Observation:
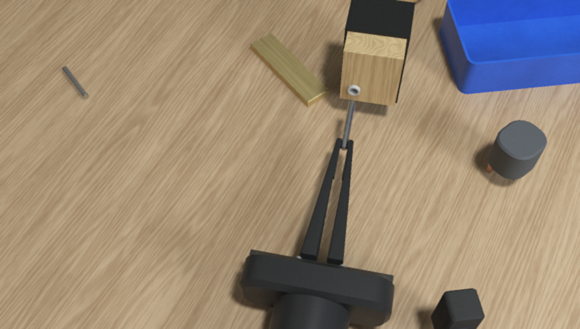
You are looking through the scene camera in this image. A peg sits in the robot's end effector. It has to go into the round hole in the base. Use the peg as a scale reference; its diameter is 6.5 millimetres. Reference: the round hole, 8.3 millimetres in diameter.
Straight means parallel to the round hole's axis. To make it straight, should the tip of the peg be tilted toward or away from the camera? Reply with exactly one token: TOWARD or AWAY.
AWAY
